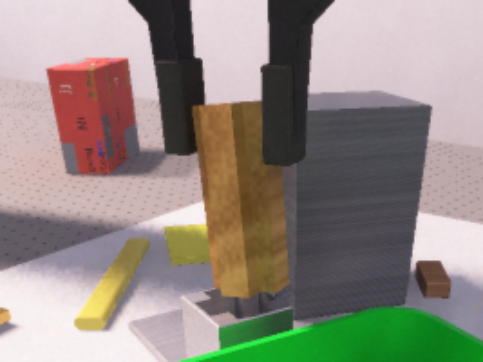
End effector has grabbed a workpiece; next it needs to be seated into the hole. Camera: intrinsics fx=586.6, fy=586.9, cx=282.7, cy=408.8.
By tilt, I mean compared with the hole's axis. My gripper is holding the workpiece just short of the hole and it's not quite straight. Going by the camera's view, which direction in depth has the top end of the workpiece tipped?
Away from the camera

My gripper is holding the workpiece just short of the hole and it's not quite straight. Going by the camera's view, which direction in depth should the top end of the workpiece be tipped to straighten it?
Toward the camera

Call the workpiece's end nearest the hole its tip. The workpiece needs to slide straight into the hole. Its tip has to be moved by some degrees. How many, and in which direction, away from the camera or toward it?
7 degrees, away from the camera.

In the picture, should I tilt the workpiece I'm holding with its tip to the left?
Yes

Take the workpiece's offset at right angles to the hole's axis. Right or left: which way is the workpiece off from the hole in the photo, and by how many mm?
Right, 5.2 mm

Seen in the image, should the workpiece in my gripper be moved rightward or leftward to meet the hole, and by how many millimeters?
Leftward, 5.2 mm

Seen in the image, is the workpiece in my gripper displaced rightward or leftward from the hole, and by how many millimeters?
Rightward, 5.2 mm
